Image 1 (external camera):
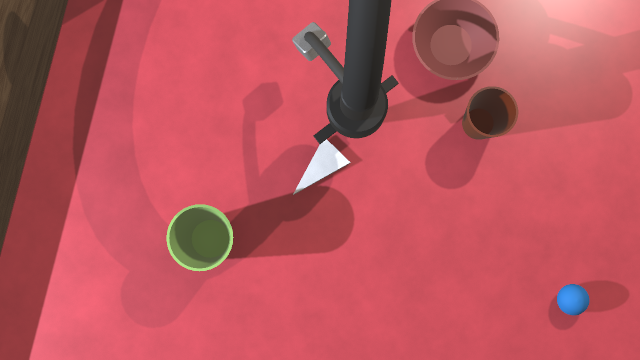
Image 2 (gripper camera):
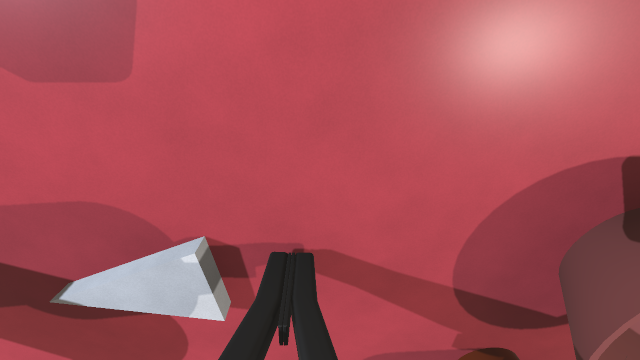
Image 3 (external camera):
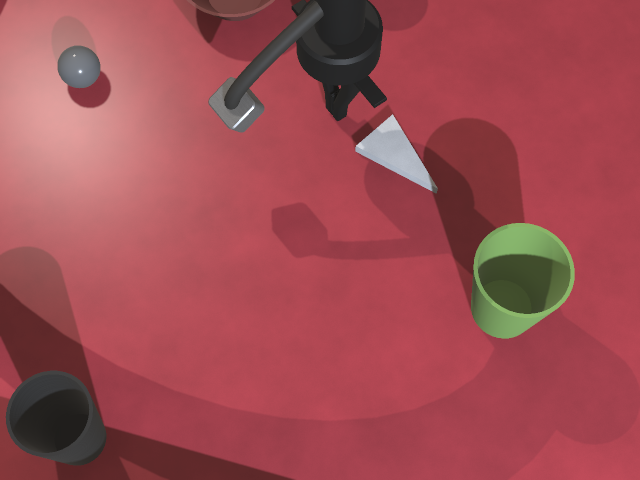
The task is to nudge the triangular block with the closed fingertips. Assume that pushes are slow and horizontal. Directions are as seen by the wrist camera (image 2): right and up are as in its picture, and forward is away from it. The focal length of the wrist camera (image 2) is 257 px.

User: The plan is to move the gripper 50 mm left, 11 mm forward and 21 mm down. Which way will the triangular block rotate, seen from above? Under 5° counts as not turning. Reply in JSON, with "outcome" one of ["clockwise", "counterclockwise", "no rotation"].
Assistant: {"outcome": "clockwise"}
